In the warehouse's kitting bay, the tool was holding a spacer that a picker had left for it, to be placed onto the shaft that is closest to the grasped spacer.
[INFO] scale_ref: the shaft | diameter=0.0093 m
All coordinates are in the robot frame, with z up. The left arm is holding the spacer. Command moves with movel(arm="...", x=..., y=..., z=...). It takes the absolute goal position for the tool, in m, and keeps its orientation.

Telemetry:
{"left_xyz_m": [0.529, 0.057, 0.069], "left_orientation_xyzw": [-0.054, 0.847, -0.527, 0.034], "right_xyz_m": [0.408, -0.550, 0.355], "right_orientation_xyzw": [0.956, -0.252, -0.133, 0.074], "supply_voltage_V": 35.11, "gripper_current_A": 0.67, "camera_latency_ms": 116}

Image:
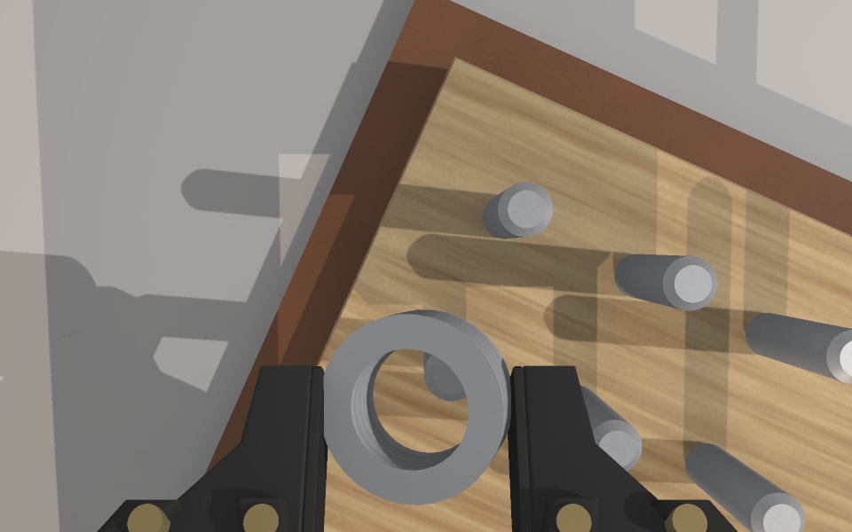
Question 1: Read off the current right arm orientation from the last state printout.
[0.956, -0.252, -0.133, 0.074]
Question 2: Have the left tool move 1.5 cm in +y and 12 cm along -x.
movel(arm="left", x=0.409, y=0.072, z=0.069)
